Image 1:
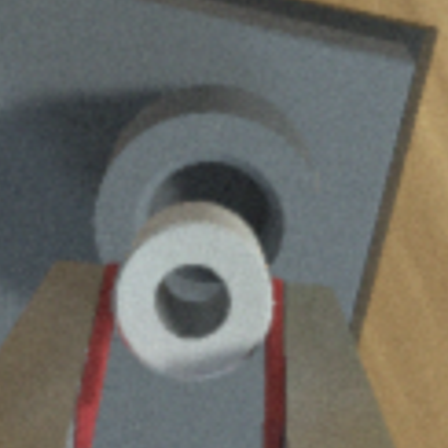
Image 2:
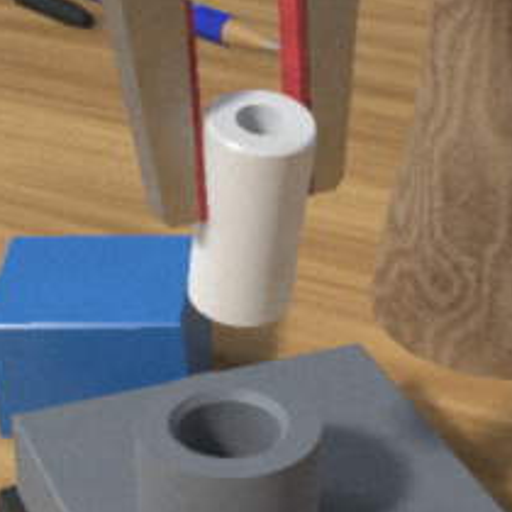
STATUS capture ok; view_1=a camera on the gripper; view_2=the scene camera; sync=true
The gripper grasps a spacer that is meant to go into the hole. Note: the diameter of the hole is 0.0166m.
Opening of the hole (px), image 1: (209, 225)
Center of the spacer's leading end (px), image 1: (195, 269)
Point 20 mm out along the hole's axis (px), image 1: (206, 267)
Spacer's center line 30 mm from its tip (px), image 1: (192, 299)
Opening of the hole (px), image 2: (229, 422)
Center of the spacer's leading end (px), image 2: (240, 292)
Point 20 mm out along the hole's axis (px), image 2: (229, 316)
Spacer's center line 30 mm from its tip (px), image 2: (260, 130)
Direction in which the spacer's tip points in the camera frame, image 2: [-0.19, 0.71, 0.68]
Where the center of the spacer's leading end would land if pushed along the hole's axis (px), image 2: (239, 423)
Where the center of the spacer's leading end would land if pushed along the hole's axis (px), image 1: (200, 217)
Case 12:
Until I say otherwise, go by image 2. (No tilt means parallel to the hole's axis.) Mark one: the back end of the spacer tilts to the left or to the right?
right
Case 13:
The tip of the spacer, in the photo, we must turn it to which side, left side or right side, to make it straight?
right
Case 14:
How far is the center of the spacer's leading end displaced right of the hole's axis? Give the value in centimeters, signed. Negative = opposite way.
+0.16
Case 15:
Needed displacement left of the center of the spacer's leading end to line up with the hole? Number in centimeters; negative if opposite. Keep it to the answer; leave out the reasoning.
+0.16
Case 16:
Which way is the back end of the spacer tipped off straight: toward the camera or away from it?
The back end is tipped toward the camera.
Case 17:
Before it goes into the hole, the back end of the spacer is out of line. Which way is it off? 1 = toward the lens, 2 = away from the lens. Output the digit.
1
